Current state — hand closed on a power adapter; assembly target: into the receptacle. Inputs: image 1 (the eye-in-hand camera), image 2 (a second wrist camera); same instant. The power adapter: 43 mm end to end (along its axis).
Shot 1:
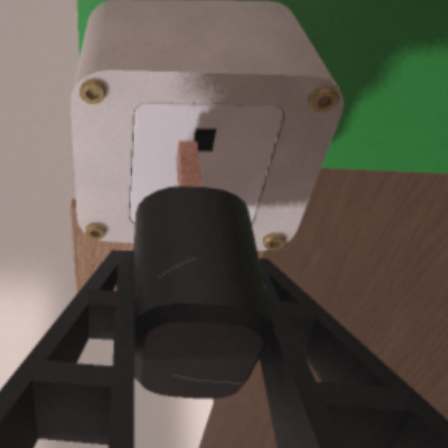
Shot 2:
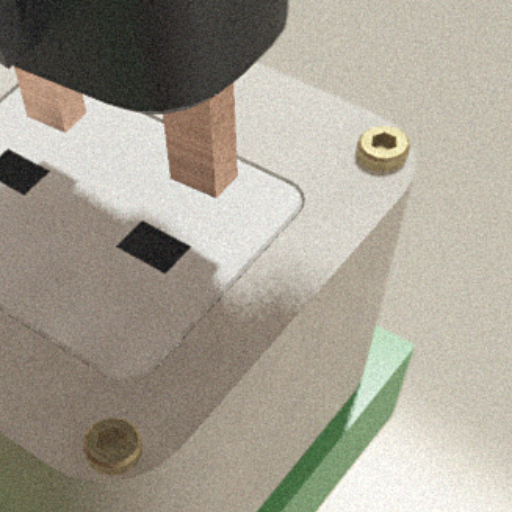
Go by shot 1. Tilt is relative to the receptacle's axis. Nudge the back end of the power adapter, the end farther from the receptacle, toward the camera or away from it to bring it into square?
Toward the camera

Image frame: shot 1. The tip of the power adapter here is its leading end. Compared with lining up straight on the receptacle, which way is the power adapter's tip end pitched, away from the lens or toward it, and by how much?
Toward the lens, 4.5°

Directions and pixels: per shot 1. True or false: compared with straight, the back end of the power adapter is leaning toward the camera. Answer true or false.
false

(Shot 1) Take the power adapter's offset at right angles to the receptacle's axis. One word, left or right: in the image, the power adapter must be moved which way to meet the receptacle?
right

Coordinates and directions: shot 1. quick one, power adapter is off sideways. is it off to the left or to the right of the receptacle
to the left

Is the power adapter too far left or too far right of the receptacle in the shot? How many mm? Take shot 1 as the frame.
Left, 4.6 mm

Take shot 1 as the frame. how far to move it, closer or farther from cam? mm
farther, 4.3 mm
